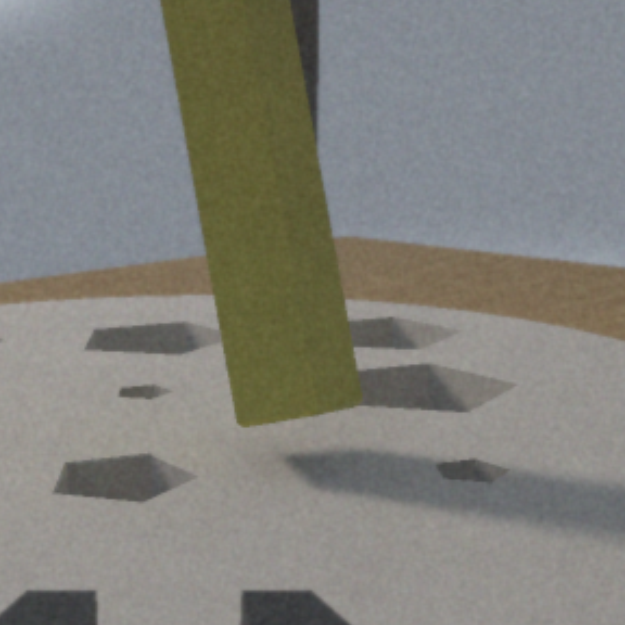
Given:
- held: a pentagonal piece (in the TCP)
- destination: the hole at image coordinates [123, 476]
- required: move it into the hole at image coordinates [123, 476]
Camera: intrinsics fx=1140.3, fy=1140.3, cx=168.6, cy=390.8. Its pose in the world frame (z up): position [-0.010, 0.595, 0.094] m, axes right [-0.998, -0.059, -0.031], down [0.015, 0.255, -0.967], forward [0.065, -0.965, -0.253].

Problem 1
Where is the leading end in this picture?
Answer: (294, 417)

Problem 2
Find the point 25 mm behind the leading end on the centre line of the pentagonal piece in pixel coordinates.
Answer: (273, 301)

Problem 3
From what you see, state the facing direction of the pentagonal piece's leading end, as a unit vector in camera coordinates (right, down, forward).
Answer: [0.18, 0.98, -0.02]

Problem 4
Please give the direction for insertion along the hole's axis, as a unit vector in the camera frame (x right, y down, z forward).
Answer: [0.03, 0.97, 0.25]

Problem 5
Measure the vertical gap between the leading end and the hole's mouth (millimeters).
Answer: 9.2

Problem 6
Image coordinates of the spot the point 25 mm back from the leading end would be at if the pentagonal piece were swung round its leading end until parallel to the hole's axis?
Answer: (294, 301)

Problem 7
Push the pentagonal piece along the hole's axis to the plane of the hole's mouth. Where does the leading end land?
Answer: (294, 459)

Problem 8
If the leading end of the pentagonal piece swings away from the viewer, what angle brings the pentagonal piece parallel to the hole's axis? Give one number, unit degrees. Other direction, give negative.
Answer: 15.4

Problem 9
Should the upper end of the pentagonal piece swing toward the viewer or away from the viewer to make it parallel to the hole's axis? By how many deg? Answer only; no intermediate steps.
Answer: 15.4 deg toward

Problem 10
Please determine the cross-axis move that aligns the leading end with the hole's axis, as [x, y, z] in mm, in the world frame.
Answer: [35.9, 10.0, 0.0]

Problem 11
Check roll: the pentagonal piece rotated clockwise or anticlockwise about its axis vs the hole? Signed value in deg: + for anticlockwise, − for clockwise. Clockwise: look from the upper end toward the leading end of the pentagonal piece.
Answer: -1.2

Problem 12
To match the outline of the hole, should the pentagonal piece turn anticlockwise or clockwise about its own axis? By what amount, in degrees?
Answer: 1.2 deg anticlockwise

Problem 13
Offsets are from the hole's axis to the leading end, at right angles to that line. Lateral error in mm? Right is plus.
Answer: 36.2 mm

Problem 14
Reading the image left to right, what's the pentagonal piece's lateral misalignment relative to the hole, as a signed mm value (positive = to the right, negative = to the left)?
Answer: +36.2 mm

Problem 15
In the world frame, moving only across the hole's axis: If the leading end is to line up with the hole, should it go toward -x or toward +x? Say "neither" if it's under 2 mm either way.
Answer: +x

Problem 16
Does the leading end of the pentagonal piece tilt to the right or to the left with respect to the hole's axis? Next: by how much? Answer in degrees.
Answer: 9.0 deg right

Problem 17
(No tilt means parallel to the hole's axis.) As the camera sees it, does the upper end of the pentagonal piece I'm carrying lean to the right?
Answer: No

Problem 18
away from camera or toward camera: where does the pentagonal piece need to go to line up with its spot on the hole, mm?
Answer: toward camera, 8.8 mm

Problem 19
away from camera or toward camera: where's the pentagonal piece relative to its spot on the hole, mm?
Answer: away from camera, 8.8 mm
